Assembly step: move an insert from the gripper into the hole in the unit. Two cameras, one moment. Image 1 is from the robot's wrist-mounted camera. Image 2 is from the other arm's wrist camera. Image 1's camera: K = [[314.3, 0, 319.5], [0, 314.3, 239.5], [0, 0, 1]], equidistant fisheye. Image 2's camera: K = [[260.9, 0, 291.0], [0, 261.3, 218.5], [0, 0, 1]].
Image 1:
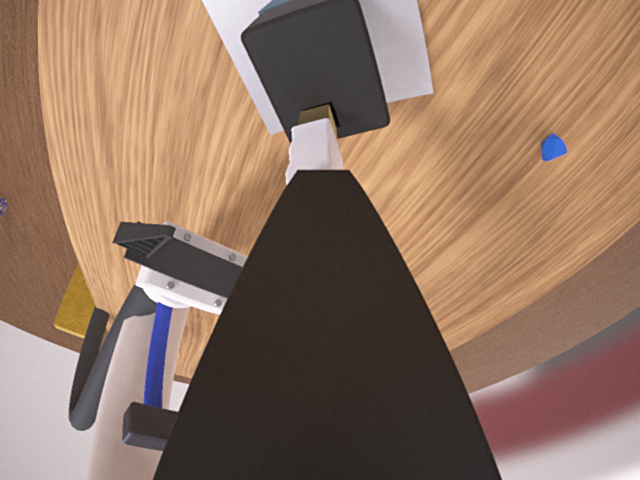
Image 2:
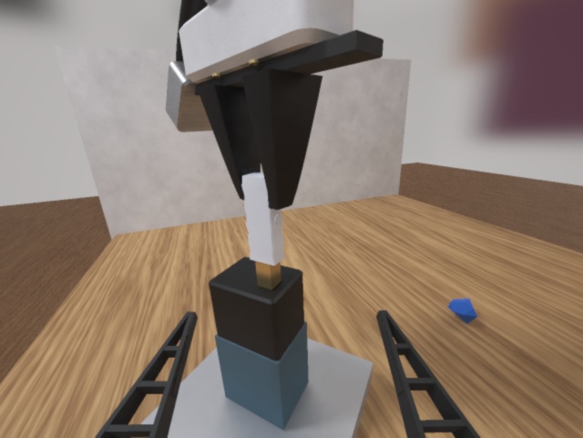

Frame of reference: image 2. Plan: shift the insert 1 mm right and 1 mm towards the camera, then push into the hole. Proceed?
Not yet. That move goes the wrong way. Move the insert 1 mm right and 1 mm away from the camera. Then guide it straight in.

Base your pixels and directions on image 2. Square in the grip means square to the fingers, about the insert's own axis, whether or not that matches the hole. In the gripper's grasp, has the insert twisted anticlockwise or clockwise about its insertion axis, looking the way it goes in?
Anticlockwise

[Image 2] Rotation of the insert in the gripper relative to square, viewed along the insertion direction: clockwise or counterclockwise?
Counterclockwise
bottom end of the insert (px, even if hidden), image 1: (318,119)
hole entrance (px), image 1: (322,118)
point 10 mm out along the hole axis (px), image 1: (322,130)
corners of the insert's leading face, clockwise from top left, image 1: (301,111), (328,104), (335,127), (309,134)
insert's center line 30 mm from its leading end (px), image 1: (318,164)
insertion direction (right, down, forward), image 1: [0.00, -0.77, 0.64]
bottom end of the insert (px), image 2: (269,283)
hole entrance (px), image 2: (271,283)
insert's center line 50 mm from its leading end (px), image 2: (263,213)
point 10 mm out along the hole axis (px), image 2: (269,270)
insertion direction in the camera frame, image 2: [0.04, 0.94, 0.33]
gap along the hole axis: 1 mm
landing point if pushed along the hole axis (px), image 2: (269,284)
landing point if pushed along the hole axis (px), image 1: (318,119)
